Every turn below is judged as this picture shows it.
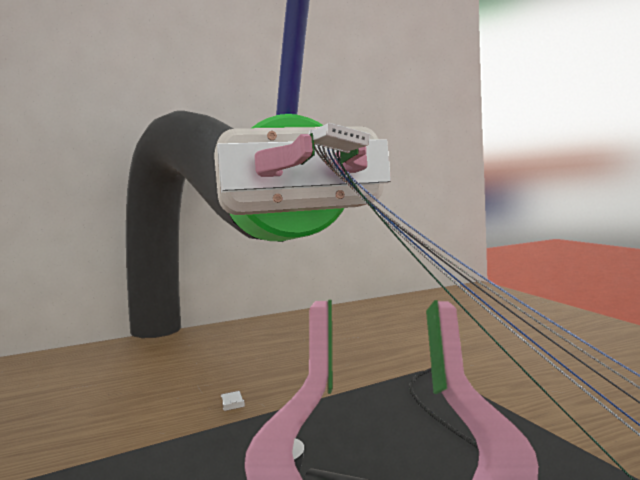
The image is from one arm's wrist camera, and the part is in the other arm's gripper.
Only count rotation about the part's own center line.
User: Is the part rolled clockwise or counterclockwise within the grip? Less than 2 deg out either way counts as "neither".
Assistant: Clockwise
